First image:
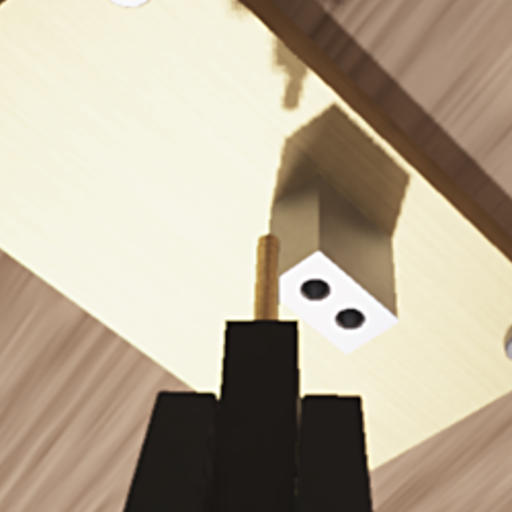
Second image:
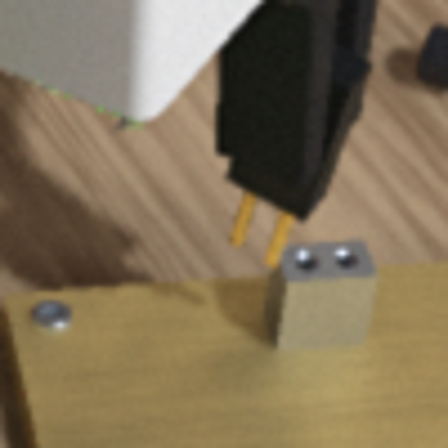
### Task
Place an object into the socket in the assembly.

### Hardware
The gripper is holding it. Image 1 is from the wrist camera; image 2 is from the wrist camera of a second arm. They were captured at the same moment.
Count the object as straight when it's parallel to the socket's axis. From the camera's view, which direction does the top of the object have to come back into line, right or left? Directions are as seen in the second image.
Left
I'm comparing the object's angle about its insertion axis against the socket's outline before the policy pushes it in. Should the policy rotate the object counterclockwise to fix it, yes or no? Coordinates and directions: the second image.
Yes.
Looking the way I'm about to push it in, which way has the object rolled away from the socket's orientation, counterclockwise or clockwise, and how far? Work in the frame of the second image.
Clockwise, 41°.
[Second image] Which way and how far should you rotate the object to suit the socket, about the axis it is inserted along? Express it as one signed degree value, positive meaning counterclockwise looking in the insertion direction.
+41°
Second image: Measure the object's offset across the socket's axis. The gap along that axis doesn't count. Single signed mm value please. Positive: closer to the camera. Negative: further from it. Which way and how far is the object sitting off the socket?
2.9
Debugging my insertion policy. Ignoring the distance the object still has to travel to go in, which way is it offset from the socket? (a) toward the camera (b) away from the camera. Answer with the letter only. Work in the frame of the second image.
a
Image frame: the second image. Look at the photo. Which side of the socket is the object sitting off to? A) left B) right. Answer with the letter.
A
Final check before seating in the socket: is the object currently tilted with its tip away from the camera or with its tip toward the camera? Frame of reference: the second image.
It is tilted with its tip 3° away from the camera.
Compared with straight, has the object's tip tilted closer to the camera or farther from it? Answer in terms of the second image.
Farther from the camera.
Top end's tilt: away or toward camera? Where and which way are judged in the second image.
toward
